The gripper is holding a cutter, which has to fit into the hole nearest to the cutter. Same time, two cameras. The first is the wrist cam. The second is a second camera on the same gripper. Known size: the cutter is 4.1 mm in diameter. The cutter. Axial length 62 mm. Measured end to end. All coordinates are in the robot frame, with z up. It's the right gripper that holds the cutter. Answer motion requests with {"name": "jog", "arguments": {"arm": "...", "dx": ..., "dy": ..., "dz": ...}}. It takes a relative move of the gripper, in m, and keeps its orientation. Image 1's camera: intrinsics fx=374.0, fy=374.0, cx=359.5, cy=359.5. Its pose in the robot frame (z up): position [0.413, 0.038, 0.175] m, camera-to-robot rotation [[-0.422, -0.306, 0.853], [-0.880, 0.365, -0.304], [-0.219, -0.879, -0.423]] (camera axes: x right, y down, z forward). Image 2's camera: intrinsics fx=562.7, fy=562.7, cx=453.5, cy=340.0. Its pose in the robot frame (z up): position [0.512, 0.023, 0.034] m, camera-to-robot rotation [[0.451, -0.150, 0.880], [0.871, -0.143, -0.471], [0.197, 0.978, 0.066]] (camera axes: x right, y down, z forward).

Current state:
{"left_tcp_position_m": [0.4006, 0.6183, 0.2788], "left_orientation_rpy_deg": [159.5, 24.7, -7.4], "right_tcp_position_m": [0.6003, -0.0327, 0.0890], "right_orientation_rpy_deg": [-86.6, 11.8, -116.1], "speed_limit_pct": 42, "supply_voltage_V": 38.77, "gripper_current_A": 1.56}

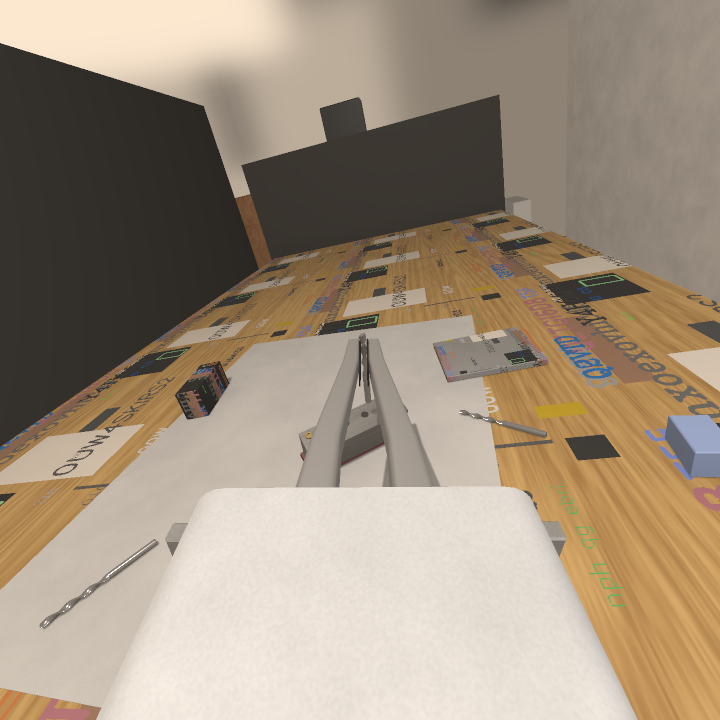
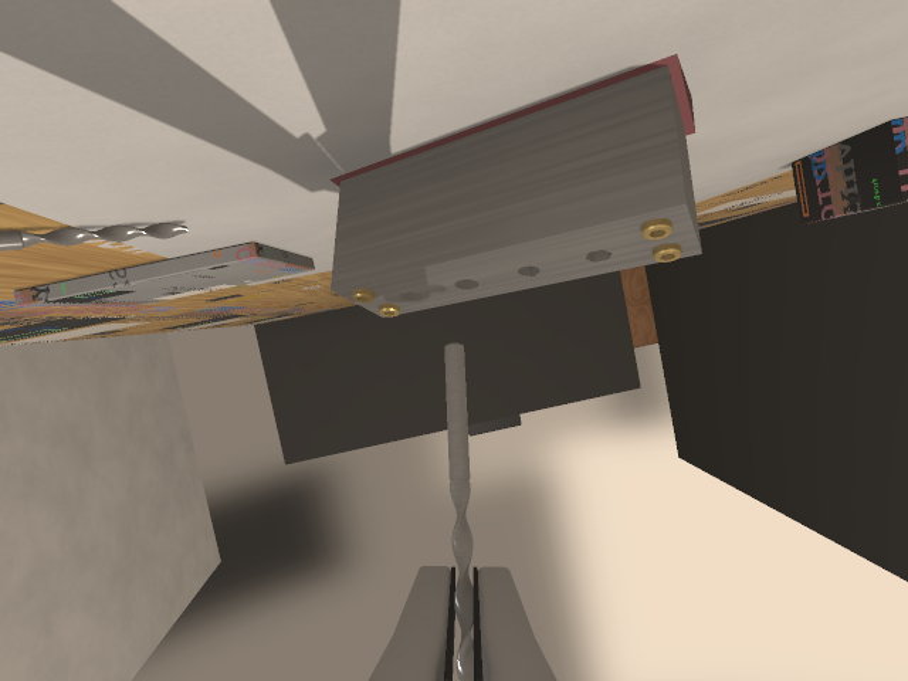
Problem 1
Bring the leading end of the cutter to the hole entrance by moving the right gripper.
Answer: {"name": "jog", "arguments": {"arm": "right", "dx": 0.0051, "dy": 0.0032, "dz": -0.0121}}

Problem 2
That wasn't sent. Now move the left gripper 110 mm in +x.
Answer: {"name": "jog", "arguments": {"arm": "left", "dx": 0.1100, "dy": 0.0000, "dz": 0.0000}}

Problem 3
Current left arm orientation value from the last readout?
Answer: [159.5, 24.7, -7.4]
